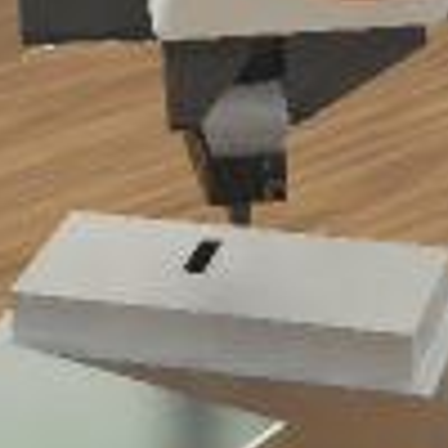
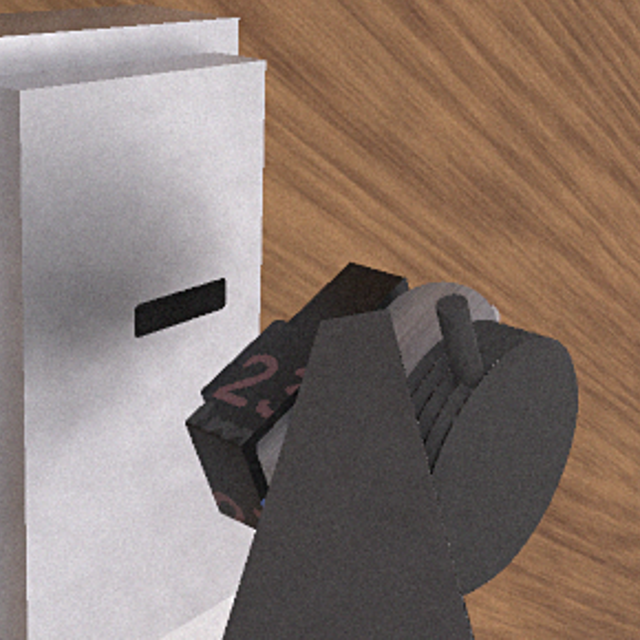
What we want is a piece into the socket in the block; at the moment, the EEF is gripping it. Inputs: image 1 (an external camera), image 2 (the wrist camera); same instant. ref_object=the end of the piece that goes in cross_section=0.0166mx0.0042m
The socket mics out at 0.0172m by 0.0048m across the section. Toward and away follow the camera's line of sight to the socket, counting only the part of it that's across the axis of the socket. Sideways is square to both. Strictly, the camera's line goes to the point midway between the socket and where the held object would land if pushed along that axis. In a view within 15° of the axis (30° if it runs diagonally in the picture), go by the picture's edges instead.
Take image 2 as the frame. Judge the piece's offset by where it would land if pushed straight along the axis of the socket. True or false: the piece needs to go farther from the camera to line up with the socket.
False
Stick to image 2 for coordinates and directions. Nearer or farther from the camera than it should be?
farther
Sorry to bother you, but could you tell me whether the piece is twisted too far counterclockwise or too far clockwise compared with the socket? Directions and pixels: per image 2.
Counterclockwise
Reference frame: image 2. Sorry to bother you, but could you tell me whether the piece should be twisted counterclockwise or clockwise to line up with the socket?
Clockwise
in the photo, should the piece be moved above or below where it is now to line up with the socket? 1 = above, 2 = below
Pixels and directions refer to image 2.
1
